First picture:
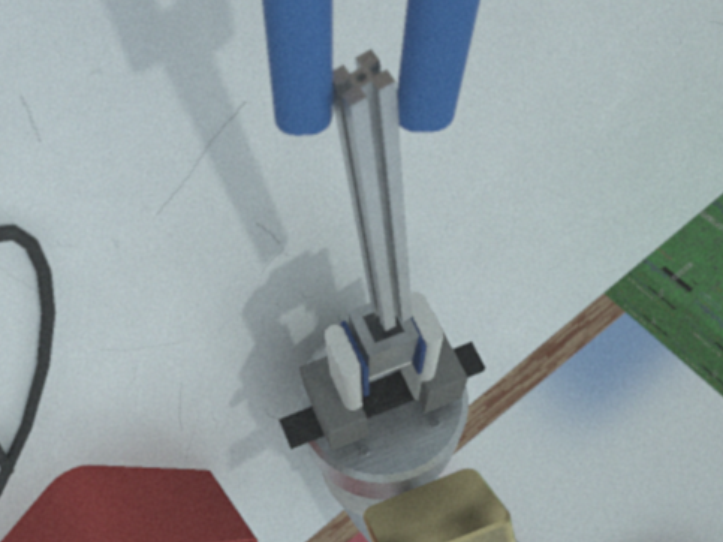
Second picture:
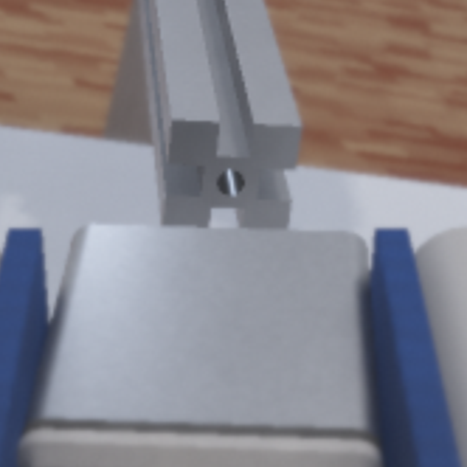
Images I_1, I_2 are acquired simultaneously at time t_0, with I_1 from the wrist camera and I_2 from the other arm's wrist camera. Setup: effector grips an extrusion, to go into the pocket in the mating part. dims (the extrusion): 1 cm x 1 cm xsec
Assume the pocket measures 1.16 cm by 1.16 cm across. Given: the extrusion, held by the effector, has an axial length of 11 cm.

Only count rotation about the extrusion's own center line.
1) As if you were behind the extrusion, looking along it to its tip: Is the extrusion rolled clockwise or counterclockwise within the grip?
Counterclockwise
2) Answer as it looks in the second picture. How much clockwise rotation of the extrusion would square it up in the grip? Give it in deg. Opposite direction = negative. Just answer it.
-28
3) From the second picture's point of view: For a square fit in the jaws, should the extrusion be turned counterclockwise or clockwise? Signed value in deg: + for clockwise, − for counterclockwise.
-28
